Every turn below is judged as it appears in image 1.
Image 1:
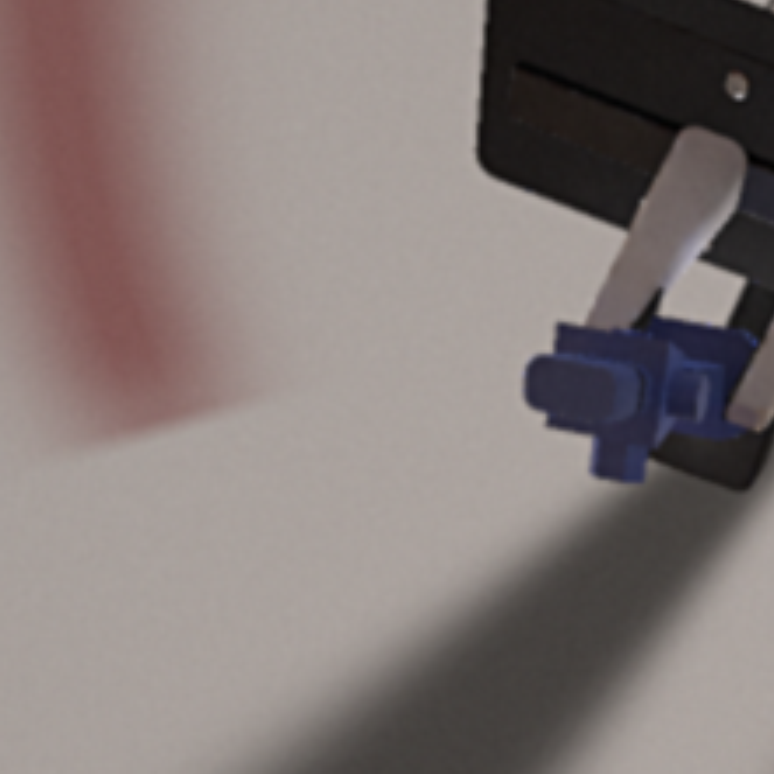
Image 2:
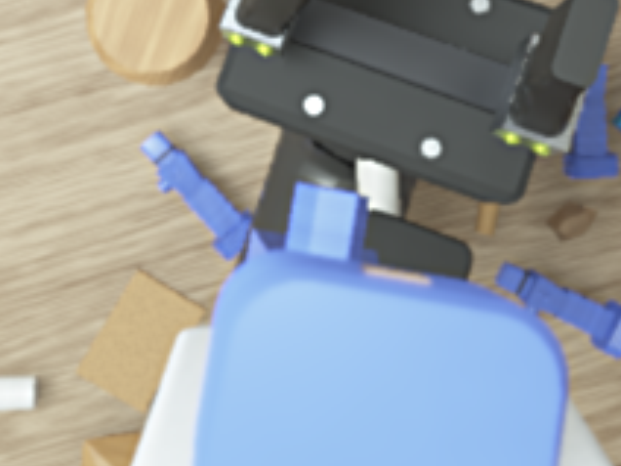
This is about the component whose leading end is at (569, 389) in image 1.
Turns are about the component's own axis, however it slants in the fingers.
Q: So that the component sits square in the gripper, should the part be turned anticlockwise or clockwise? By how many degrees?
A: 11.0° clockwise
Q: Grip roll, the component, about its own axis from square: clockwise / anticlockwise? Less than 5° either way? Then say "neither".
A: Anticlockwise
